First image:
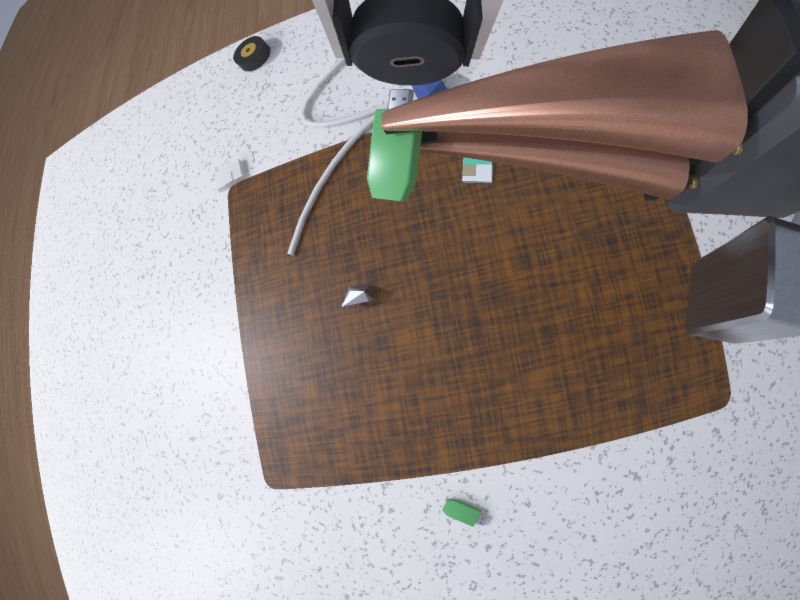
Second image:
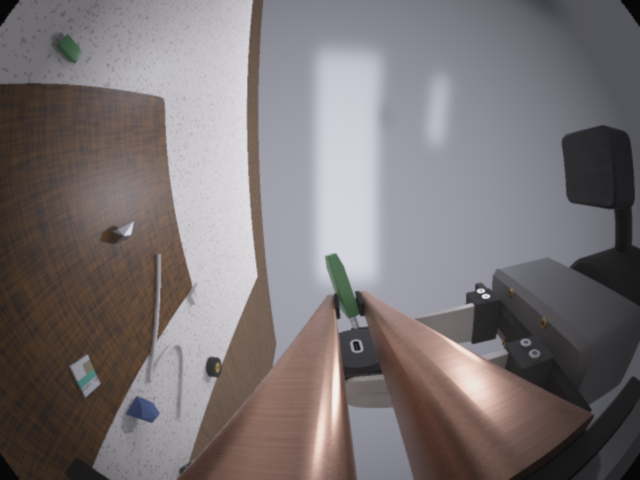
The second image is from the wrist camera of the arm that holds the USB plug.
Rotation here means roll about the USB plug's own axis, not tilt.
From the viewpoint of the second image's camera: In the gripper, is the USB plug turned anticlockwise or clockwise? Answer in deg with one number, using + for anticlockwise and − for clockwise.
8
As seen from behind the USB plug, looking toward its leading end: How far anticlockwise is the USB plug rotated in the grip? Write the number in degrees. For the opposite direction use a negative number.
8
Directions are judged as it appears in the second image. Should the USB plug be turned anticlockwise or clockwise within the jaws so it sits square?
clockwise
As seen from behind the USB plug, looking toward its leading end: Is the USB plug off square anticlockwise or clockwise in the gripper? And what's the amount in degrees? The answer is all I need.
anticlockwise, 8 degrees
